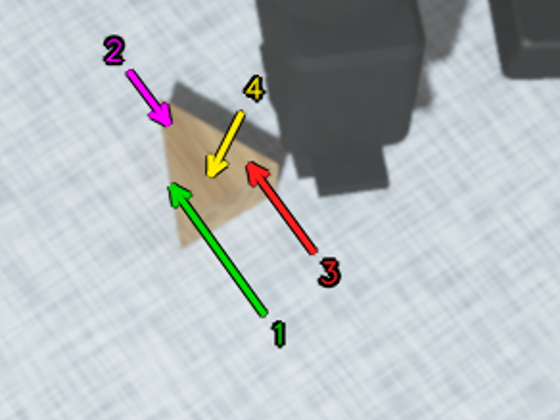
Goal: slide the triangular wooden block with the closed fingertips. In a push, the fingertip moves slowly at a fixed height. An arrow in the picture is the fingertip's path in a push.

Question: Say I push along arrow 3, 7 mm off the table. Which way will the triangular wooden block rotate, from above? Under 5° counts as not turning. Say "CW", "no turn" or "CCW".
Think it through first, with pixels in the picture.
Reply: The push goes from (313, 251) to (250, 166).
In the picture, it goes mostly up.
The center of mass is at (205, 175). Projected to the push's height, it's at (205, 181).
The push's line passes right of the center of mass.
Pushing up, right of the center of mass, turns it counterclockwise.
Answer: CCW
